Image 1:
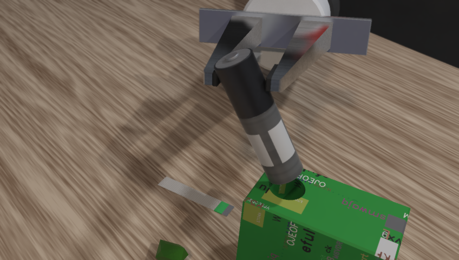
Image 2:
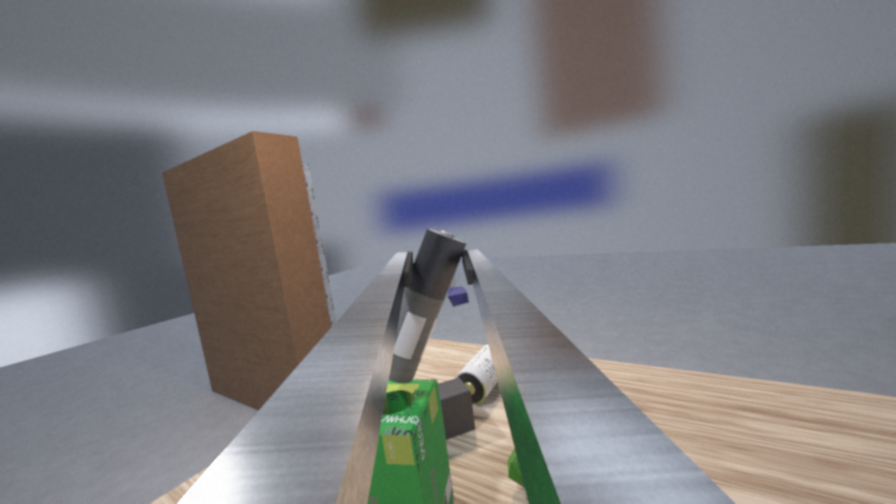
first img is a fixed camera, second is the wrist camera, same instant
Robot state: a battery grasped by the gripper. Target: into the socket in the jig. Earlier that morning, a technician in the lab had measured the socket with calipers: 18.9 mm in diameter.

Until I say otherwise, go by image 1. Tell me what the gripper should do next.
Swing the battery's rear end 28.6° right, pivoting on its tip. Shift the battery 2.1 mm right and 3.2 mm farther from the camera. Then push it straight in.

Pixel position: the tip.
(285, 172)

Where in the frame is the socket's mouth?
(287, 187)

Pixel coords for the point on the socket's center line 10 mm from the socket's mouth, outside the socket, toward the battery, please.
(290, 172)

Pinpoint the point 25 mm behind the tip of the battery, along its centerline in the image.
(266, 132)

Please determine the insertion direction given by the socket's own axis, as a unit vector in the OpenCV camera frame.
[-0.07, 0.81, 0.58]

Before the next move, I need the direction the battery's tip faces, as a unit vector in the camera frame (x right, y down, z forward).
[0.40, 0.80, 0.45]

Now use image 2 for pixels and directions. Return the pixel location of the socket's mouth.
(392, 401)

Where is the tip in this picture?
(394, 372)

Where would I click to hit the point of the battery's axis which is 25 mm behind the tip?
(414, 320)

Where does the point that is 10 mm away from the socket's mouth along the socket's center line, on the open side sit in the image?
(389, 380)

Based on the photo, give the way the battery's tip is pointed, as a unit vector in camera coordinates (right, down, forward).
[-0.36, 0.93, 0.08]

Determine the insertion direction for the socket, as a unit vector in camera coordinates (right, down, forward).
[0.13, 0.98, 0.12]

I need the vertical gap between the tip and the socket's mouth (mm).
11.9

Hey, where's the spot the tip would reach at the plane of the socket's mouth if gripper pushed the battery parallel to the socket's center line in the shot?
(398, 397)

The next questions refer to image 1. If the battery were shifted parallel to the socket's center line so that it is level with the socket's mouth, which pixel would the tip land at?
(282, 190)
